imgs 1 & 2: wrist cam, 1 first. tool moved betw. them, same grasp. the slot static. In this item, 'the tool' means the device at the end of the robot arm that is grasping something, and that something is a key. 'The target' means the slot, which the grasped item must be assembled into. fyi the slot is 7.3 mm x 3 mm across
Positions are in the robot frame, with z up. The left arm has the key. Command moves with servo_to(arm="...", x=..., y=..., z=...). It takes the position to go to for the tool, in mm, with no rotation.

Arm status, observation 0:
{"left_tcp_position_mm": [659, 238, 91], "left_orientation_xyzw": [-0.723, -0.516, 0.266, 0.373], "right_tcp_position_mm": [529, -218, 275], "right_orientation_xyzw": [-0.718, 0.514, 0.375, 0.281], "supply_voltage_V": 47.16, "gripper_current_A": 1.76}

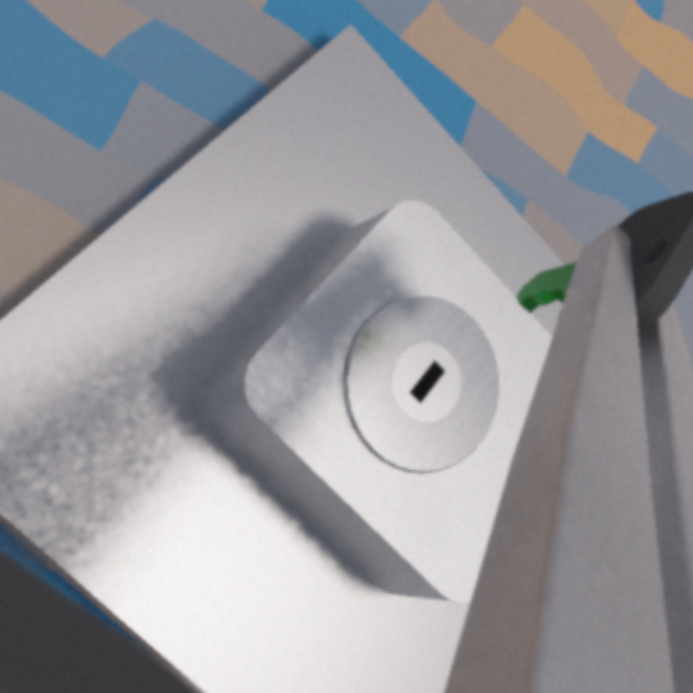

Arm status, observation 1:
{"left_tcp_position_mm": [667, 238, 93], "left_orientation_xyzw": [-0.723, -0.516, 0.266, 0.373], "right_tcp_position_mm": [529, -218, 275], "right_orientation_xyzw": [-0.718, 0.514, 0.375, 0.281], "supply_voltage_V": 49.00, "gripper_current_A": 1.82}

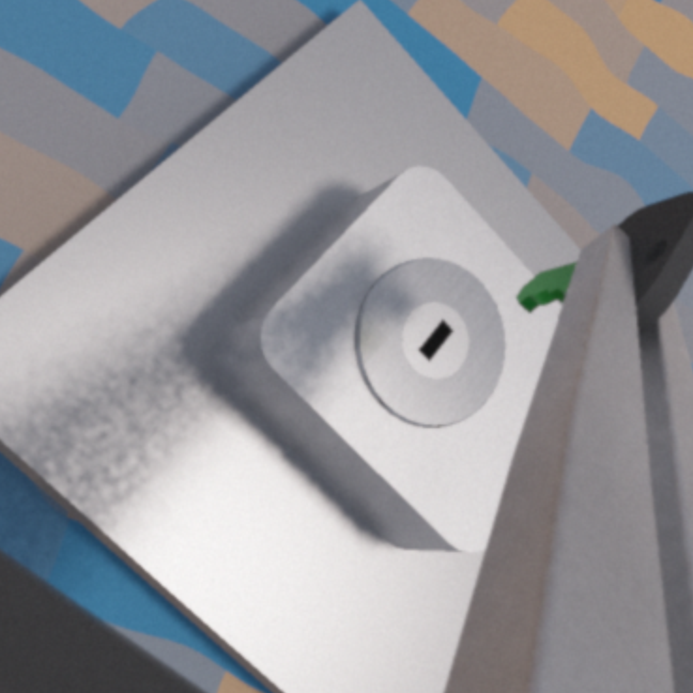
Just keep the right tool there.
servo_to(arm="right", x=529, y=-218, z=275)
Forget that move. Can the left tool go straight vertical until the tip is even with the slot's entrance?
servo_to(arm="left", x=667, y=238, z=68)
